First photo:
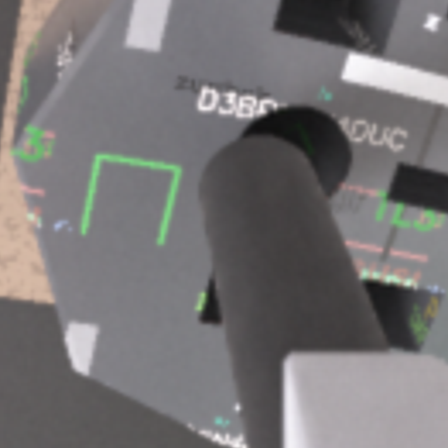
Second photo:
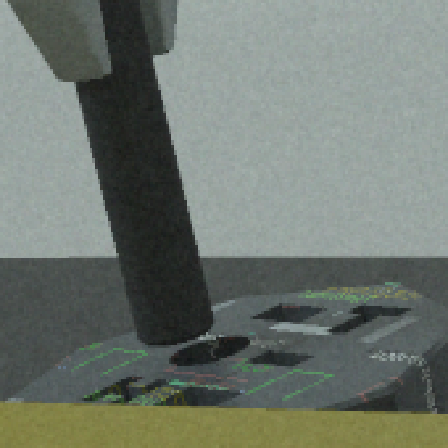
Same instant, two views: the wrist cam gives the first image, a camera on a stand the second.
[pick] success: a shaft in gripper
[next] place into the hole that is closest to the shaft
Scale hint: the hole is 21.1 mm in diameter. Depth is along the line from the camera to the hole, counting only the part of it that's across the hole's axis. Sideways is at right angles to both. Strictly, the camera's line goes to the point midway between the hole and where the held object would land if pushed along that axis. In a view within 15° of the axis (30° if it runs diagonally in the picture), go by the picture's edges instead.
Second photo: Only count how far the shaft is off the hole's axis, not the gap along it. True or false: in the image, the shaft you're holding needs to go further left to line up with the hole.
False
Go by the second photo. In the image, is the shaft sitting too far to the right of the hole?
No
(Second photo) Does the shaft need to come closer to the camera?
Yes.
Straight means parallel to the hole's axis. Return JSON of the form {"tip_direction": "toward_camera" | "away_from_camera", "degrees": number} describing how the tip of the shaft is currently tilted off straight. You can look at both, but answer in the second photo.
{"tip_direction": "toward_camera", "degrees": 2}
